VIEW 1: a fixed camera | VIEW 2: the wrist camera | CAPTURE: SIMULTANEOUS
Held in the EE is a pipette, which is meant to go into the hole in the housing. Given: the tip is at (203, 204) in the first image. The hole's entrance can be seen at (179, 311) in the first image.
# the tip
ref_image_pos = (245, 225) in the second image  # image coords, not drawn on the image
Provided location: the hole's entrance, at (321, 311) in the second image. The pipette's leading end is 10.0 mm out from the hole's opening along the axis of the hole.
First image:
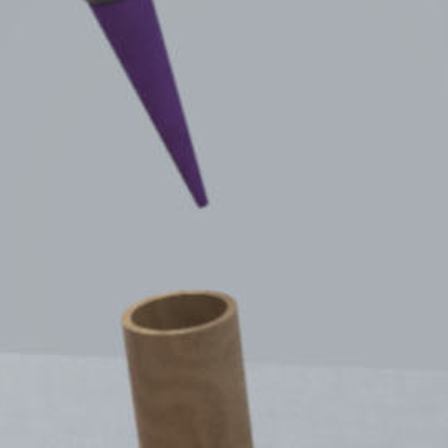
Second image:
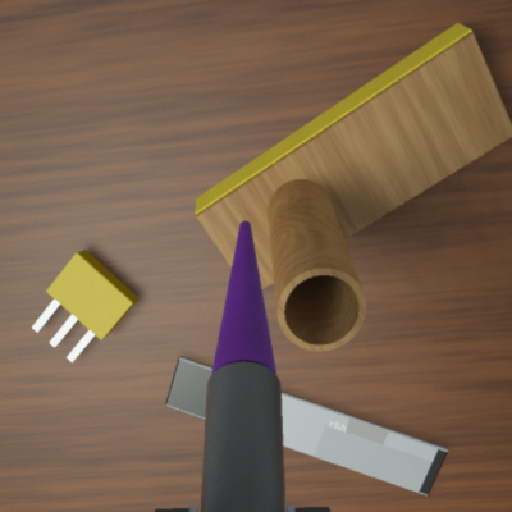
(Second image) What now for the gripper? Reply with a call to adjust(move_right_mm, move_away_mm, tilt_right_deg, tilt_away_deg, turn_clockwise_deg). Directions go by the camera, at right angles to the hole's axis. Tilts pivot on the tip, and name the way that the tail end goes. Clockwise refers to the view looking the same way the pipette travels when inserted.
adjust(13.8, 25.4, 3, -16, 0)
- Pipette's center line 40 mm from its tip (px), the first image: (128, 19)
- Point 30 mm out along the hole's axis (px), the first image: (158, 148)
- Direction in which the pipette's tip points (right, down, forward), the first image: [0.30, 0.81, 0.50]
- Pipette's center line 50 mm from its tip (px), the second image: (244, 403)
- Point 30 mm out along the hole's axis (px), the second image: (334, 370)
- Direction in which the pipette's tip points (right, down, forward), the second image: [0.00, -0.77, 0.64]
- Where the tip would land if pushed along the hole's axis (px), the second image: (245, 211)
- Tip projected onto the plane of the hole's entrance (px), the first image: (209, 254)
